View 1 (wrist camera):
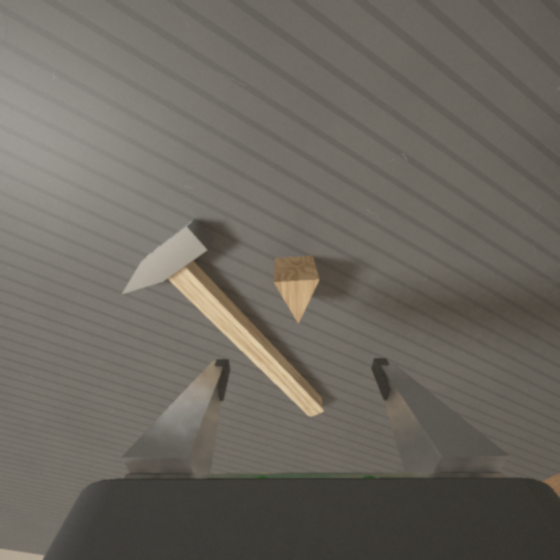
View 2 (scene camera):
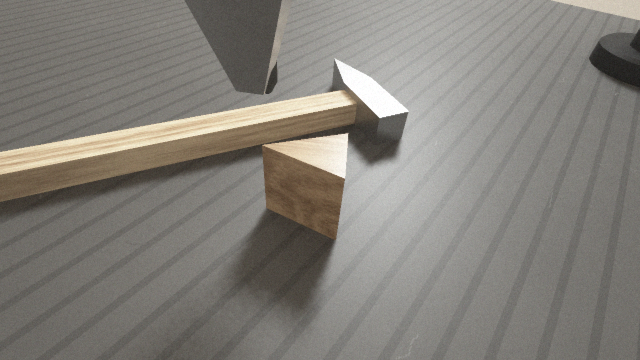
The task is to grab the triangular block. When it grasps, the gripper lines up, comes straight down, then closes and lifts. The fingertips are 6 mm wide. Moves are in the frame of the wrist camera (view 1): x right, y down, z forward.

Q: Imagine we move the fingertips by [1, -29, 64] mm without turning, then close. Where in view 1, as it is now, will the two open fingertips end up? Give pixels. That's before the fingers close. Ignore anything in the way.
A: [247, 301] and [344, 300]

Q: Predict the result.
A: It's held firmly, and lifts cleanly.

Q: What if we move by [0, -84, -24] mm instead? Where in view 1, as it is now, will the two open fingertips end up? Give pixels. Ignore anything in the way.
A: [219, 200] and [390, 198]

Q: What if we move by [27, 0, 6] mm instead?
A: [278, 360] and [414, 359]
